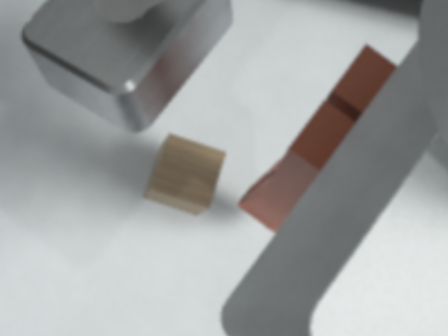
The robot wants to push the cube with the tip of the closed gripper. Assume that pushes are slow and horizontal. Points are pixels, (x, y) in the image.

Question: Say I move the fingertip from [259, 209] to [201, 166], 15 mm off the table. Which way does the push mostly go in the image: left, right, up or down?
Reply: left

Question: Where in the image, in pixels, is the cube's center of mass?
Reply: [183, 175]

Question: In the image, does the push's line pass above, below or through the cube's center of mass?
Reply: Above it

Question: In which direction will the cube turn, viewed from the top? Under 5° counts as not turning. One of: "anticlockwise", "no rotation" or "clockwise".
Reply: anticlockwise
